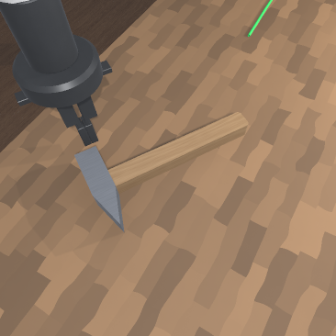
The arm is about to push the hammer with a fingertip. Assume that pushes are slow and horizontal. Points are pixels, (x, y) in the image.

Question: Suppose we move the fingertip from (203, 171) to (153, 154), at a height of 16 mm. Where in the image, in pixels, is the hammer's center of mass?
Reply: (109, 179)

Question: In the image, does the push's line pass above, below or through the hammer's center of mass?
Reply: Above it

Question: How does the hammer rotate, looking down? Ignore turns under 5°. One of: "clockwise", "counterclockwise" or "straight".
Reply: counterclockwise
